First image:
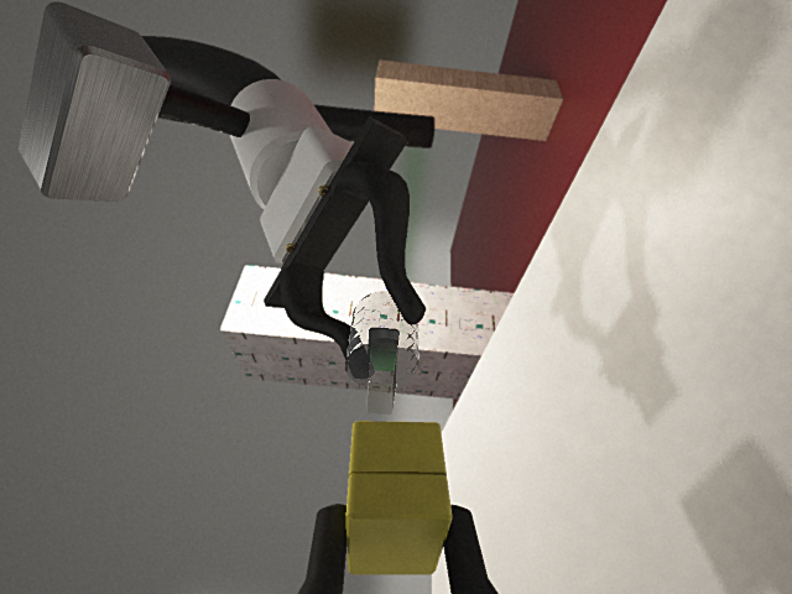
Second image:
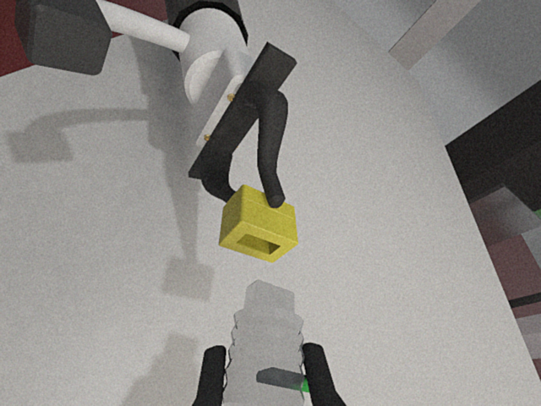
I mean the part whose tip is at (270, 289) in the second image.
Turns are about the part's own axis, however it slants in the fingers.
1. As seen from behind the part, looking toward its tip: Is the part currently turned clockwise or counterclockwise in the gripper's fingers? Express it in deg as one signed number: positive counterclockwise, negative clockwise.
-28.6
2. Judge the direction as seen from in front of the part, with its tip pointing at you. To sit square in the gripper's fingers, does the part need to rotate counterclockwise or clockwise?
clockwise
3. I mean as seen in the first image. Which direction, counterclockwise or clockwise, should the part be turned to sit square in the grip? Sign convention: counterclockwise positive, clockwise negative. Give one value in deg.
-28.6
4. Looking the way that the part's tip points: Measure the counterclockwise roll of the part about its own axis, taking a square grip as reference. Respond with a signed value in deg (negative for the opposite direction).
-28.6
